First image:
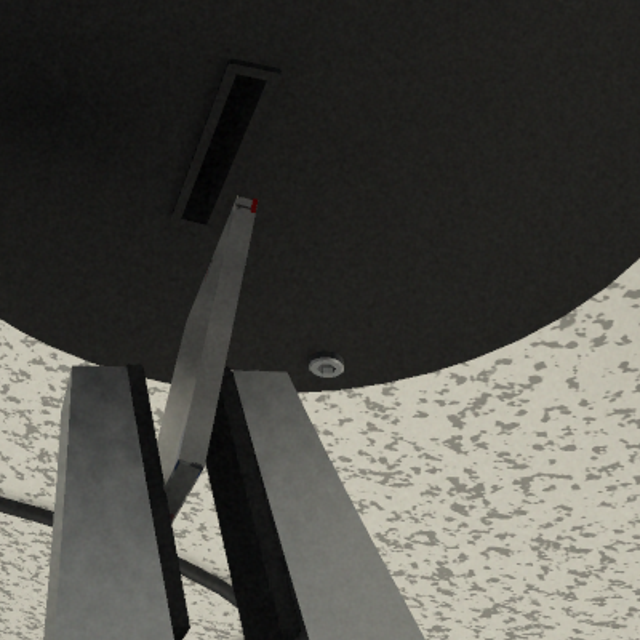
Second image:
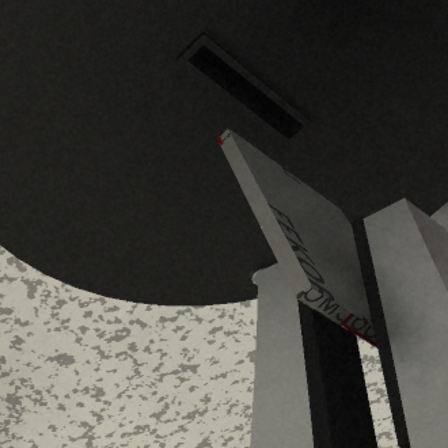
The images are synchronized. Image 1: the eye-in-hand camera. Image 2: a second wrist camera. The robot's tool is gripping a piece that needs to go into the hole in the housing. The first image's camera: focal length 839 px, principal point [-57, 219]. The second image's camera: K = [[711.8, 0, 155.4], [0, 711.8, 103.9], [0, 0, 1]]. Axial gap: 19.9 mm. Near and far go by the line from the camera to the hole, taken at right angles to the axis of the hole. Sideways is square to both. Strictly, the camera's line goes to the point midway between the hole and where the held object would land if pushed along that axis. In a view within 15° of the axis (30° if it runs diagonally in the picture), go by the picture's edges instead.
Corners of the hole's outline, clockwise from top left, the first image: [236, 73], [267, 80], [206, 225], [180, 218]
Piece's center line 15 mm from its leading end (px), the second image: [319, 239]
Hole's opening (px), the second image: [248, 95]
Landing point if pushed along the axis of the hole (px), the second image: [245, 99]
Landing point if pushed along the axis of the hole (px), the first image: [228, 156]
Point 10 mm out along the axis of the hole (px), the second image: [265, 129]
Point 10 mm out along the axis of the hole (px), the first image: [215, 206]
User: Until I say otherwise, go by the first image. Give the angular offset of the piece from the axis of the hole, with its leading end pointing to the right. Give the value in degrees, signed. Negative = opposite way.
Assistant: 6
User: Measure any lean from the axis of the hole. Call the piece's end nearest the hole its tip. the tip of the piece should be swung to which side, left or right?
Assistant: left
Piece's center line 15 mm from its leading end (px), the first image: [195, 371]
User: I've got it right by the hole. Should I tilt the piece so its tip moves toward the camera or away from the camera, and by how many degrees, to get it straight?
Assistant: Tip away from the camera, 2°
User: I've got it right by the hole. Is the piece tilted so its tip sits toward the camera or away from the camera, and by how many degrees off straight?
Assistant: Tip toward the camera, 2°
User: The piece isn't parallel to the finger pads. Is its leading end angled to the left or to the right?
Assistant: Right
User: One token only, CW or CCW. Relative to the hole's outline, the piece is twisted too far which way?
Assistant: CCW
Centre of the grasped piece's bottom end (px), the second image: [281, 174]
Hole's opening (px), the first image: [220, 155]
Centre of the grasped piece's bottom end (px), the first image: [219, 265]
